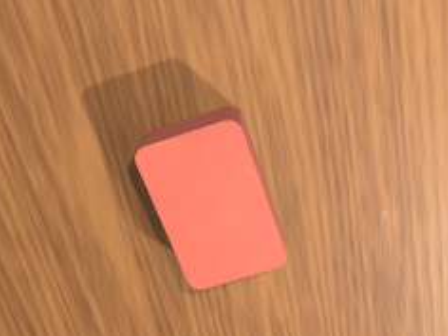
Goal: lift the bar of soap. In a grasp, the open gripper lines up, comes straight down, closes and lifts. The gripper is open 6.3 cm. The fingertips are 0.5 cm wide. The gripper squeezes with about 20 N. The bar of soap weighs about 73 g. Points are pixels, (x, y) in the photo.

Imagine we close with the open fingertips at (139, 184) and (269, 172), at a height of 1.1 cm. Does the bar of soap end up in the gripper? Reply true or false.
true
